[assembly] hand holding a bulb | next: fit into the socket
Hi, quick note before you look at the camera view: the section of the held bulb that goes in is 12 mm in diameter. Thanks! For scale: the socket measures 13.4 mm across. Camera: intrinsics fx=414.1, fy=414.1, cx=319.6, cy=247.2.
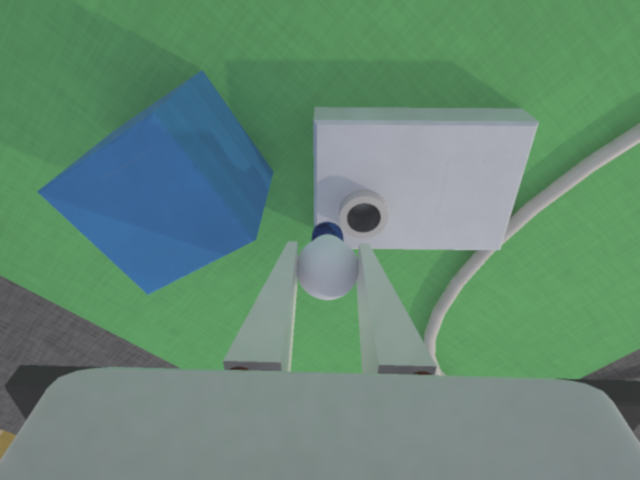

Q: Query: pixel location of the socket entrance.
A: (363, 218)
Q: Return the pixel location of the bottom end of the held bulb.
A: (327, 235)
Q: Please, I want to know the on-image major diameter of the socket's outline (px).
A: 34 px
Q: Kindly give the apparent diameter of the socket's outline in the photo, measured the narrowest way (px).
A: 29 px
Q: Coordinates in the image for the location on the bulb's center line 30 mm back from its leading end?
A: (327, 276)
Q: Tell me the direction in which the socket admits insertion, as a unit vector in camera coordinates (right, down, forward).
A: [0.01, -0.57, 0.82]
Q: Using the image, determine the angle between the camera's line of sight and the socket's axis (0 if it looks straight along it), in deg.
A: 31.0°
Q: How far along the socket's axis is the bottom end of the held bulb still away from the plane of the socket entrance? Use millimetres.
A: 9.3 mm
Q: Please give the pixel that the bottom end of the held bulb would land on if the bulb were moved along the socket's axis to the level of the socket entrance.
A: (327, 222)
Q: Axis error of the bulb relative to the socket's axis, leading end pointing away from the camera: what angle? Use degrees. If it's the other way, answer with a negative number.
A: 7.4
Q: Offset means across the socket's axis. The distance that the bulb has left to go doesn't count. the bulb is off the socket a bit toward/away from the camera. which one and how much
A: away, 0.7 mm
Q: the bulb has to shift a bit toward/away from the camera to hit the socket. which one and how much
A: toward, 0.7 mm
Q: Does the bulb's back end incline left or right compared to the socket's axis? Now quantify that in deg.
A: Right, 0.7°
